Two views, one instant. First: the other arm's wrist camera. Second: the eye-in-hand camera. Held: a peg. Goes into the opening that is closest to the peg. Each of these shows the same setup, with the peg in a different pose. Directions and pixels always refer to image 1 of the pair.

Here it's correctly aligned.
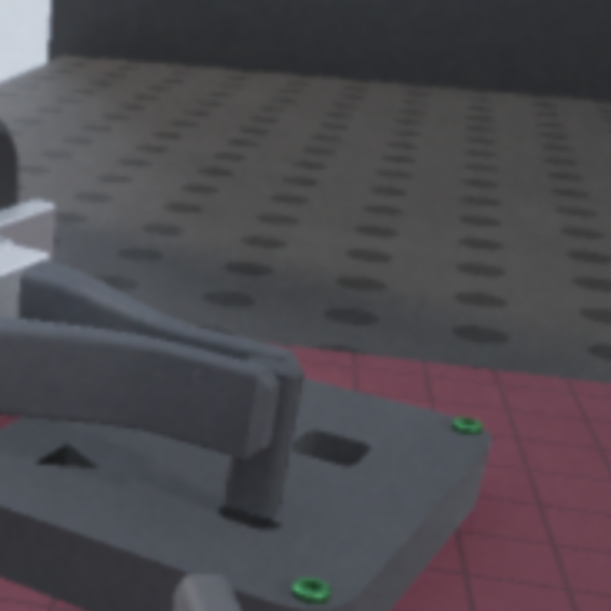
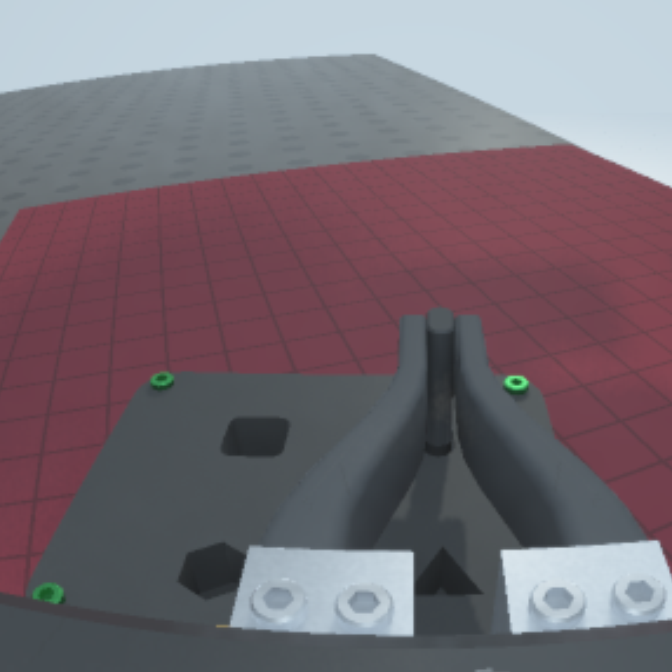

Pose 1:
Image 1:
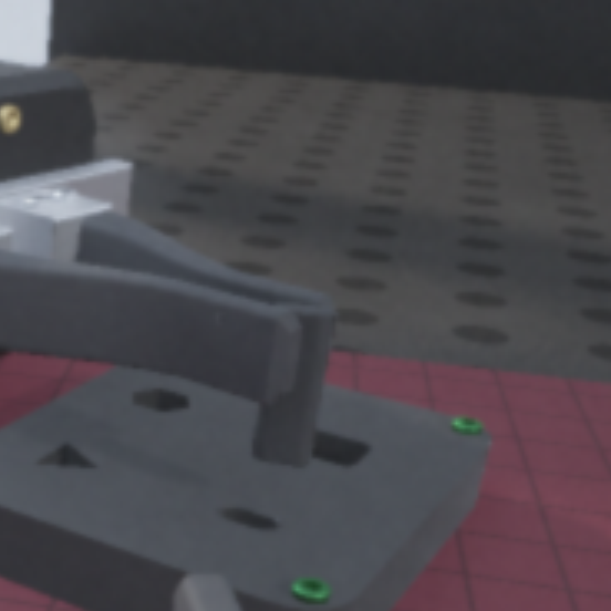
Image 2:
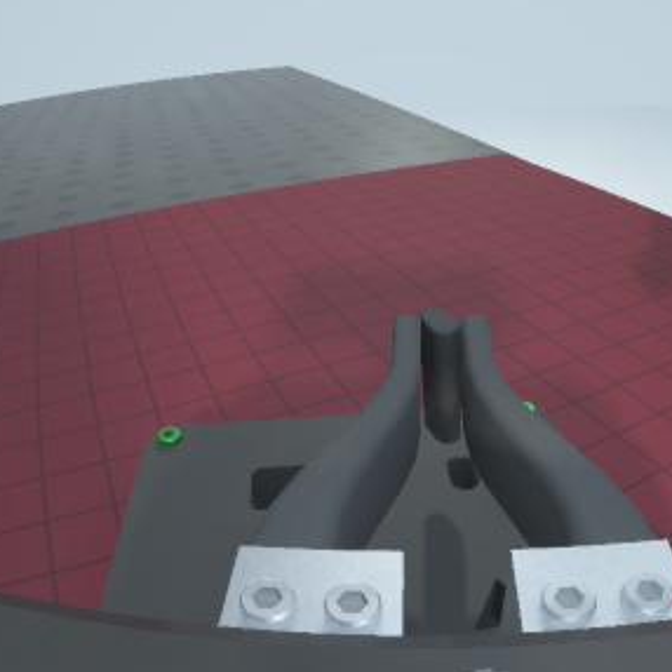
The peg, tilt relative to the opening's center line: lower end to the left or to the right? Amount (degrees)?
right, 1°

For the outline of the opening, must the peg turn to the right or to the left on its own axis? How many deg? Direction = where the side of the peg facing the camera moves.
left, 18°

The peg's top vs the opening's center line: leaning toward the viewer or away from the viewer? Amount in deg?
away, 4°

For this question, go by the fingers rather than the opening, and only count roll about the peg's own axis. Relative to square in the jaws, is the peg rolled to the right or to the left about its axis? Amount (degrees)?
right, 26°

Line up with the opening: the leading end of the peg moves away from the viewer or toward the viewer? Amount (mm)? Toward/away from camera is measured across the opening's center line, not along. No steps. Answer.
toward, 3.1 mm
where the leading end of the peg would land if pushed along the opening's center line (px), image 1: [271, 512]

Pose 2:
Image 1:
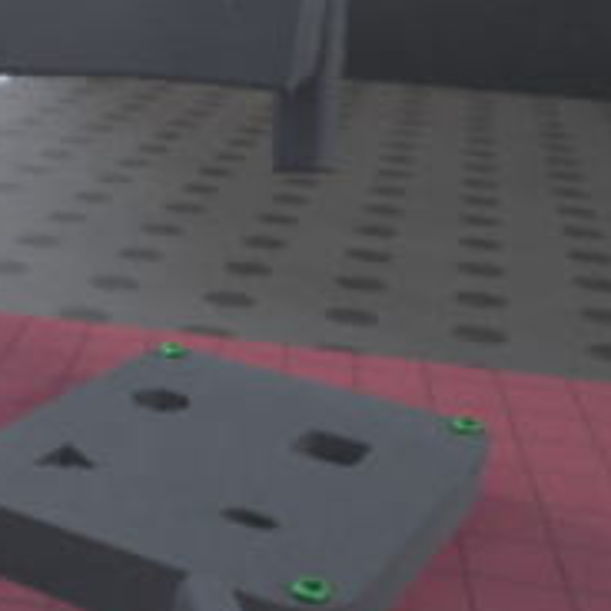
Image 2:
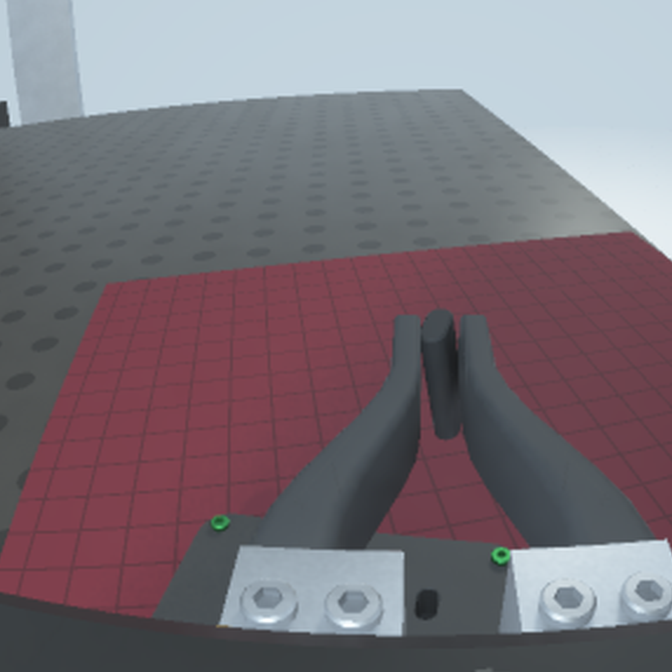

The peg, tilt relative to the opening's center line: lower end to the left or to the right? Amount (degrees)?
right, 7°

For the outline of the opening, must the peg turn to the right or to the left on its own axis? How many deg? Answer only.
right, 9°

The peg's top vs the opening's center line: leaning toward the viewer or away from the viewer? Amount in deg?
away, 9°

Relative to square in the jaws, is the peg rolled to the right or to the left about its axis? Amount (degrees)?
left, 17°

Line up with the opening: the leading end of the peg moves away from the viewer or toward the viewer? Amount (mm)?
away, 4.7 mm
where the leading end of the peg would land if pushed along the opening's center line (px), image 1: [244, 529]

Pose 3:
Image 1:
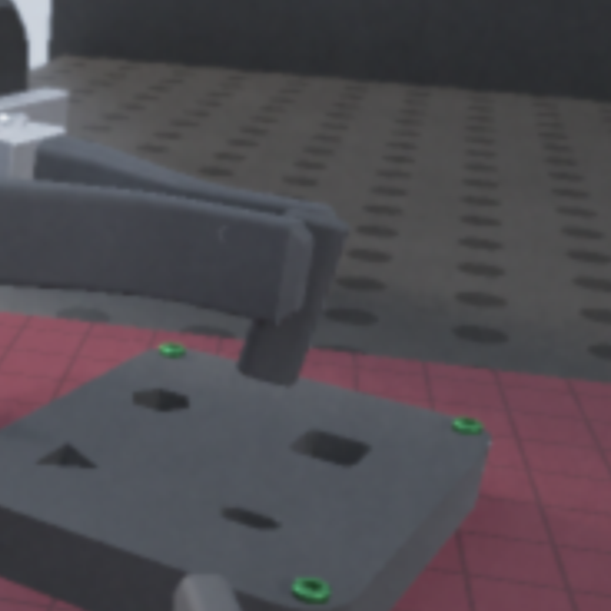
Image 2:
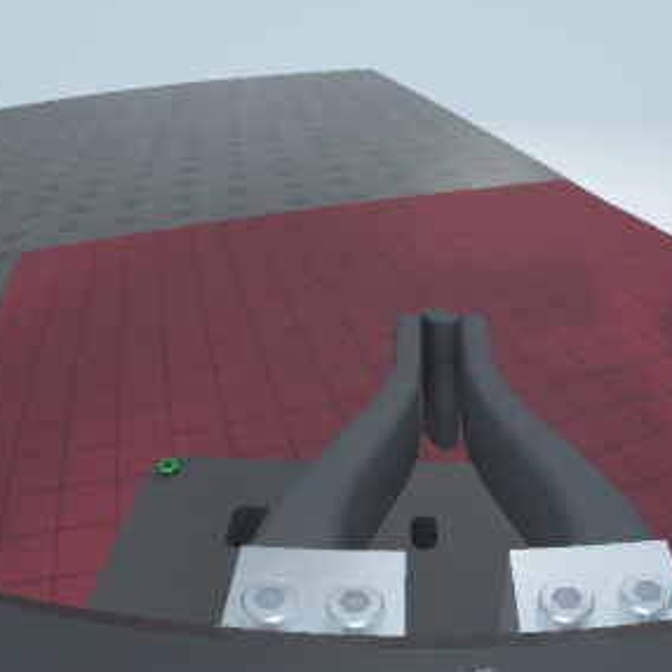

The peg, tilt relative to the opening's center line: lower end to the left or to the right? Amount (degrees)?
left, 8°

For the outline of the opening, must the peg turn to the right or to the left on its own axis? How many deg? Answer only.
left, 22°

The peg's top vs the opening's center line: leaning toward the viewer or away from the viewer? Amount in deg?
toward, 1°

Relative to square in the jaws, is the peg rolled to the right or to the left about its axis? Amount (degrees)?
right, 22°

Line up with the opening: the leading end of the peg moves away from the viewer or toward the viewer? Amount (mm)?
away, 2.8 mm
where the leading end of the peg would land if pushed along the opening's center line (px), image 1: [241, 523]

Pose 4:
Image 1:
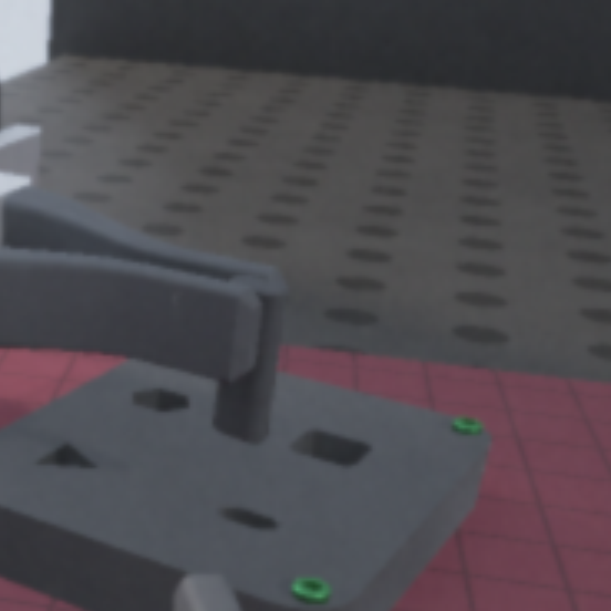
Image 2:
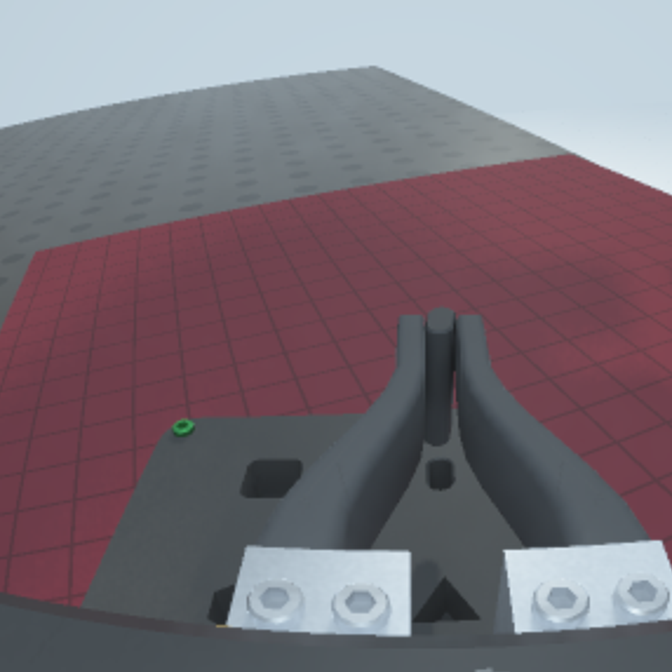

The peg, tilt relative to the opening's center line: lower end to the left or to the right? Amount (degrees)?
right, 1°

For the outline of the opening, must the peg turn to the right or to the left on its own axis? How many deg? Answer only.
right, 9°

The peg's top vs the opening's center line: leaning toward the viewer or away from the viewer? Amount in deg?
toward, 3°

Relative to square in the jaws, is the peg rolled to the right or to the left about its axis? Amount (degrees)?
left, 9°

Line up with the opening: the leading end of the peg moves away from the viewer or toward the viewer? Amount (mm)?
toward, 1.3 mm
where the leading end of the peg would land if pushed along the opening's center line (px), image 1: [227, 510]

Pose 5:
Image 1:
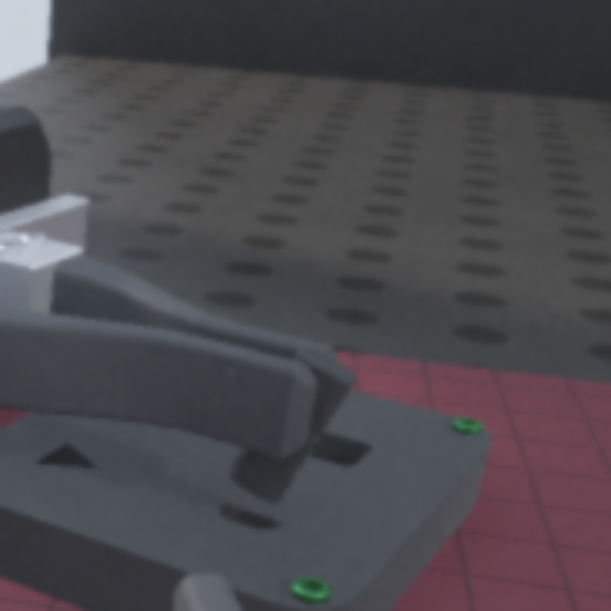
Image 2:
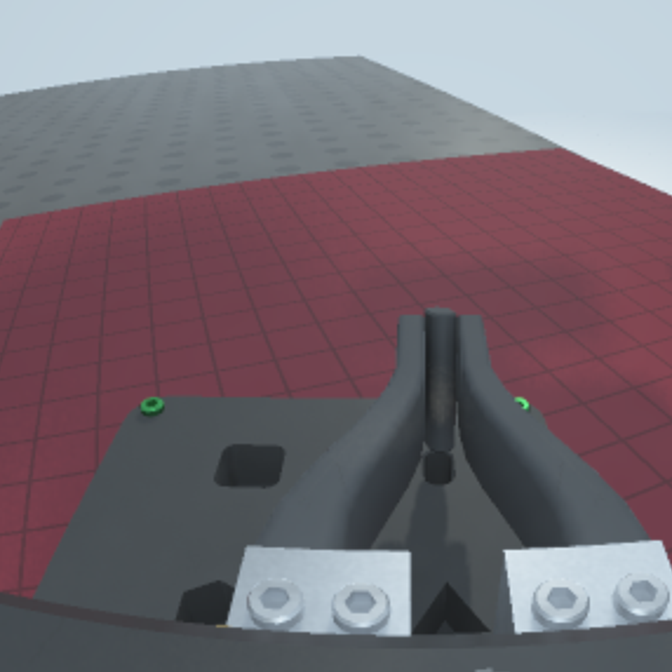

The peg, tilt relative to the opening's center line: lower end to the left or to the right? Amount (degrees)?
left, 18°

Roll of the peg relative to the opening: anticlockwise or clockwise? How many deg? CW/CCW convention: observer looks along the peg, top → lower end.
anticlockwise, 8°

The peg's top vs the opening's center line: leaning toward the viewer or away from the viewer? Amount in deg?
toward, 8°

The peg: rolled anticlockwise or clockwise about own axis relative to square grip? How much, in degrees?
anticlockwise, 9°

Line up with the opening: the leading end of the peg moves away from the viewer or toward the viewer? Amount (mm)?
toward, 0.1 mm
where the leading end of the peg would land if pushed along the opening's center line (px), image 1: [248, 516]
